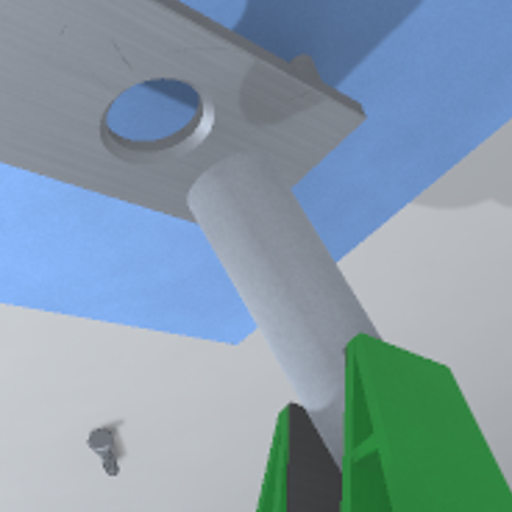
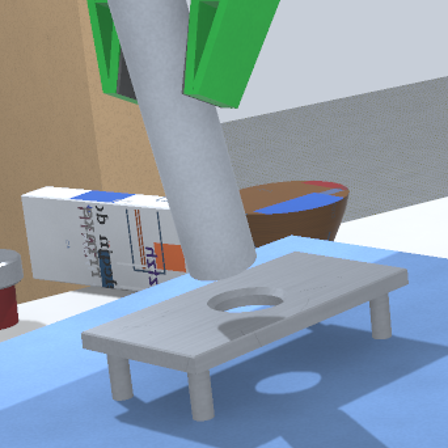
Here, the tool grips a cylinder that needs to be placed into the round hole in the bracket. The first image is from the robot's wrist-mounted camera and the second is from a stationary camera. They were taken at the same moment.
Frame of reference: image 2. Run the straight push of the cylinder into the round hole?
No. Tilt the cylinder's back end 9° to the right and 10° further from the camera, pivoting on its leading end. Move the cylinder 5.1 mm to the right and 8.7 mm further from the camera. Then push it straight in.
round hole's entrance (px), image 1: [158, 123]
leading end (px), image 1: [230, 182]
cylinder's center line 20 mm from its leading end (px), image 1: [286, 277]
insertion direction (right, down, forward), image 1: [-0.33, -0.86, 0.39]
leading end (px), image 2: [222, 263]
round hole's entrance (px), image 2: [248, 299]
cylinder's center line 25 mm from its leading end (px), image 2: [195, 168]
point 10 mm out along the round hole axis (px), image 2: [243, 259]
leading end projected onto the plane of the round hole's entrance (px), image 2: [228, 312]
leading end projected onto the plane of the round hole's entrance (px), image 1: [210, 130]
